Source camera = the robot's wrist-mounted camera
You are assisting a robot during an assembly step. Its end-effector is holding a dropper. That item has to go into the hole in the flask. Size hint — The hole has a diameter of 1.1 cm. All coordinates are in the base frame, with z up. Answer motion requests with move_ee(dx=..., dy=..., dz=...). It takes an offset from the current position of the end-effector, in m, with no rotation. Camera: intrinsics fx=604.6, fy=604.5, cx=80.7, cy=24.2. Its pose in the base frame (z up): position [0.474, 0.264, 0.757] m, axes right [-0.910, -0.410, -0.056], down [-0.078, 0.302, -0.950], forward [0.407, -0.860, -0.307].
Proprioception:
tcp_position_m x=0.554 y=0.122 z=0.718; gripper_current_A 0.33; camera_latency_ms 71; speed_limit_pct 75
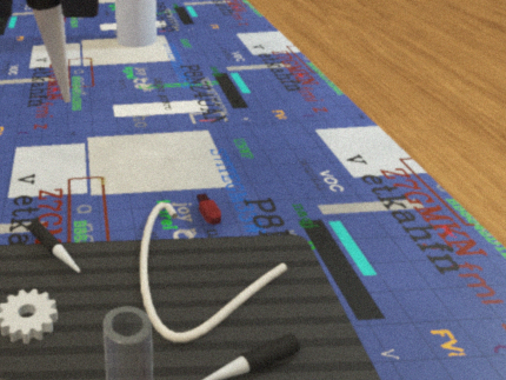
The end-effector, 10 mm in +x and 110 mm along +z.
move_ee(dx=0.010, dy=0.000, dz=0.110)

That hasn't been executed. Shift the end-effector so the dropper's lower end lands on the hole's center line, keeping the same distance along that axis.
move_ee(dx=-0.012, dy=-0.010, dz=0.000)
